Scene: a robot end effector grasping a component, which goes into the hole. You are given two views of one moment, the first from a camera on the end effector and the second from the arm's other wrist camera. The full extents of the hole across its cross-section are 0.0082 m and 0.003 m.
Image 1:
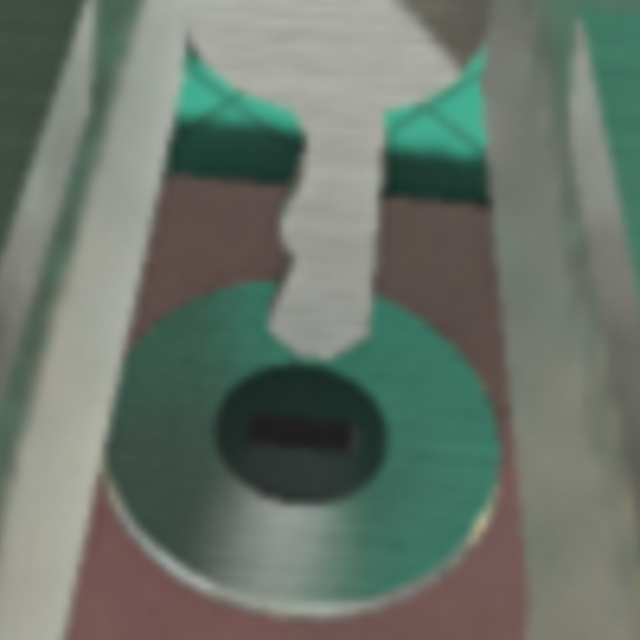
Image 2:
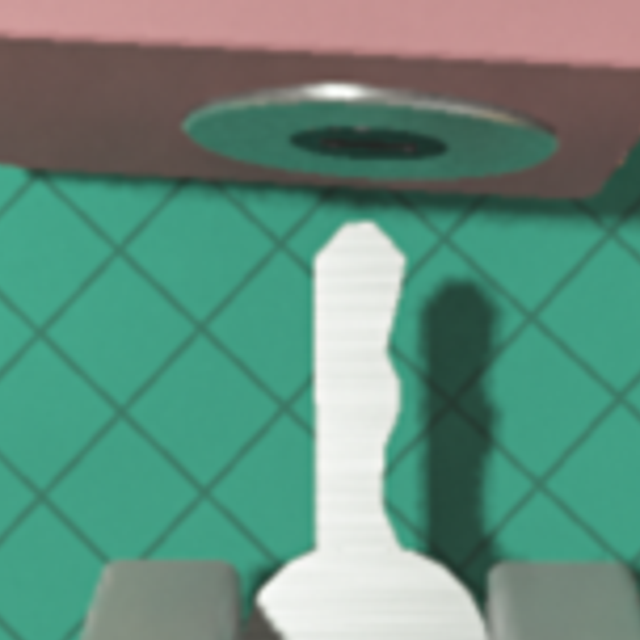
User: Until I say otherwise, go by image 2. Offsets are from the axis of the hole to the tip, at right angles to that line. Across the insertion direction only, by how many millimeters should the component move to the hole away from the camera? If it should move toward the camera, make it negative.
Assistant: -4 mm
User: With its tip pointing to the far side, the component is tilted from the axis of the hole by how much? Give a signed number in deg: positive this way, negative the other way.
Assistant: 0
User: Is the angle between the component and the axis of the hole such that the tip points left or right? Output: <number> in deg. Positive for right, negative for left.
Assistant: -4
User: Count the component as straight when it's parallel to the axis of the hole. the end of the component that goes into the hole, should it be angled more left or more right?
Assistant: right
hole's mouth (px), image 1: (301, 433)
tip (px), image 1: (316, 343)
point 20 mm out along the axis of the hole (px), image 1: (330, 263)
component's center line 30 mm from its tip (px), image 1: (332, 67)
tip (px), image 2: (360, 226)
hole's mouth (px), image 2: (368, 144)
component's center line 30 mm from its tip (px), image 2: (363, 576)
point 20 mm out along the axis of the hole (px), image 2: (353, 377)
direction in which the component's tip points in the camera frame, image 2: [0.00, -0.99, 0.13]
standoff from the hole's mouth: 7 mm
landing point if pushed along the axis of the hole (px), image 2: (364, 152)
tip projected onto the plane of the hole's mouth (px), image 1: (307, 397)
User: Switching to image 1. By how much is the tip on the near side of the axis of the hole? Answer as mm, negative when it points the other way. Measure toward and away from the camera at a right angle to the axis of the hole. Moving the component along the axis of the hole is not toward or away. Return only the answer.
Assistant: -4
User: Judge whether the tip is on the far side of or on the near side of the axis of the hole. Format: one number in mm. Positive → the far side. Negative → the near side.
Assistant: 4
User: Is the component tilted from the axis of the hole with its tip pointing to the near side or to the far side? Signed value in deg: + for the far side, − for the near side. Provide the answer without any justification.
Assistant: 1
